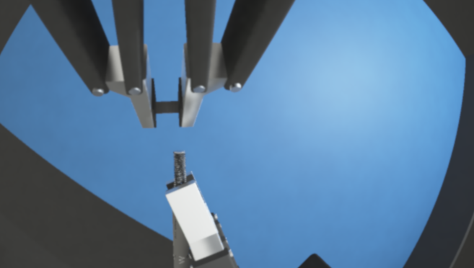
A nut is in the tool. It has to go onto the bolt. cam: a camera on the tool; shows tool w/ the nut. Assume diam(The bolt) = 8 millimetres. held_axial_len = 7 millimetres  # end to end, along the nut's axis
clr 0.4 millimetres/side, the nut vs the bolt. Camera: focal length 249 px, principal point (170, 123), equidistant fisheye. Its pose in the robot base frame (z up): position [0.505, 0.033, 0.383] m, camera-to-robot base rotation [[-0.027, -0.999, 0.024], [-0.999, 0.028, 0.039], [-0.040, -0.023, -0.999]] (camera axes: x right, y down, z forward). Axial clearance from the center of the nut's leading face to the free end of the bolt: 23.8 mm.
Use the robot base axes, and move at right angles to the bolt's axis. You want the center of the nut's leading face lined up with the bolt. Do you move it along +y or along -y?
-y
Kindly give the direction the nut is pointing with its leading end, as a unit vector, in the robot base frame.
[-1.00, 0.00, -0.09]
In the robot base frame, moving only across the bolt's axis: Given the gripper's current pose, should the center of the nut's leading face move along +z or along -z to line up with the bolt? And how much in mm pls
Hard to tell from this view: probably between 15 mm -z and 0 mm. A closer look or another angle would help.
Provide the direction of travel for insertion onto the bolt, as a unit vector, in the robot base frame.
[-1.00, 0.00, -0.09]
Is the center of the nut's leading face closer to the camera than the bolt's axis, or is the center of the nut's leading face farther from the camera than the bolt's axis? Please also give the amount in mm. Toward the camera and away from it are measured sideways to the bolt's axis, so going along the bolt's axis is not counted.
Unclear from this view: probably between 17 mm closer and 3 mm closer. A closer look or another angle would help.
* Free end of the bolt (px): (179, 151)
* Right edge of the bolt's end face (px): (185, 151)
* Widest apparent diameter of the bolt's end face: 12 px
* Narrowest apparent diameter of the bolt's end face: 2 px
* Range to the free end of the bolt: 15.3 cm
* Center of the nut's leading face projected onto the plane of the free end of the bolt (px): (168, 153)
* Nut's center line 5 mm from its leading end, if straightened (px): (167, 104)
